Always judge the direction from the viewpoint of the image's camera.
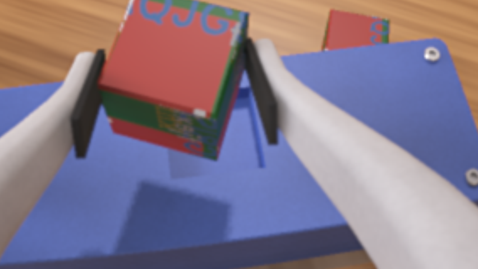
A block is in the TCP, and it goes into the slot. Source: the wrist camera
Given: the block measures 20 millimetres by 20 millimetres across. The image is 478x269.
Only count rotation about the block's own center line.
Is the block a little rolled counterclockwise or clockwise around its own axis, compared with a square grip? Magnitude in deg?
clockwise, 20°
